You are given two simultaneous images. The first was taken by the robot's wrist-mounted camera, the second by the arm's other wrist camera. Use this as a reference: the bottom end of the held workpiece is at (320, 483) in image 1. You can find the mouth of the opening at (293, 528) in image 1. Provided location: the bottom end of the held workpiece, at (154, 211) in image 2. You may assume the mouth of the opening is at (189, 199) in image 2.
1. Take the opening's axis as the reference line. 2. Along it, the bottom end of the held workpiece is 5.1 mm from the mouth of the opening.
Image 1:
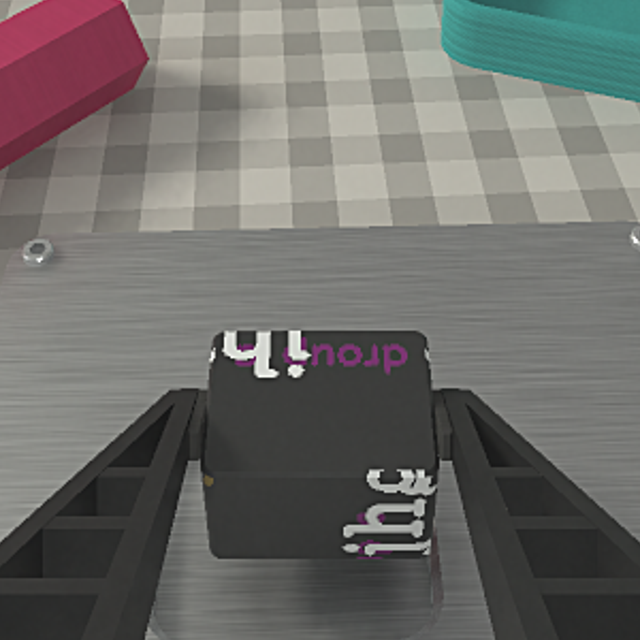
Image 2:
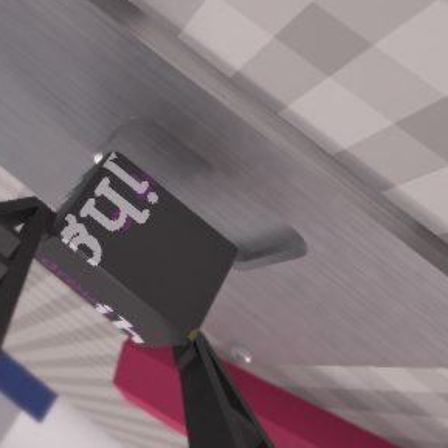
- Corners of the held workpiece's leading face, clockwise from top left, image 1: (224, 417), (416, 416), (428, 556), (212, 557)
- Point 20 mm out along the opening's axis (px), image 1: (291, 443)
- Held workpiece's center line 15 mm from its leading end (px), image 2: (116, 271)
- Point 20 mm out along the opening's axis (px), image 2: (139, 282)
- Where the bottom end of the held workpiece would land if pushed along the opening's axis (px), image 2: (166, 191)
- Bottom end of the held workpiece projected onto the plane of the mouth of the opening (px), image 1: (320, 503)
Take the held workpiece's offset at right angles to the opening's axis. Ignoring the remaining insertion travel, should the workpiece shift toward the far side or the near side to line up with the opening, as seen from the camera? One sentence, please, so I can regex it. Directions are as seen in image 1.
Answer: It should shift toward the near side.
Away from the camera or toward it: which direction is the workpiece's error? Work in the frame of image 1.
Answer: Away from the camera.
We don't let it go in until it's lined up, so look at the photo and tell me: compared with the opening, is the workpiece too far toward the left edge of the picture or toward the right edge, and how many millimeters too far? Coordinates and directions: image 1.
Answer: Toward the right edge, 4.0 mm
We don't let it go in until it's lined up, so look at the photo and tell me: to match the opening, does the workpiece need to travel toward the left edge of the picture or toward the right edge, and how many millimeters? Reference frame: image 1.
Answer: Toward the left edge, 4.0 mm
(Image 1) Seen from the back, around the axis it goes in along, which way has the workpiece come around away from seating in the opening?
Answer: Clockwise
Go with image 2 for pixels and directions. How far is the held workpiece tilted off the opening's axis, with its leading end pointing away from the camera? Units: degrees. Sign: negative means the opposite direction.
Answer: +1
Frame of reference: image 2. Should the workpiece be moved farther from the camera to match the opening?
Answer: No
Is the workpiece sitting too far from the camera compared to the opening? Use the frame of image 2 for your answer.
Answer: Yes
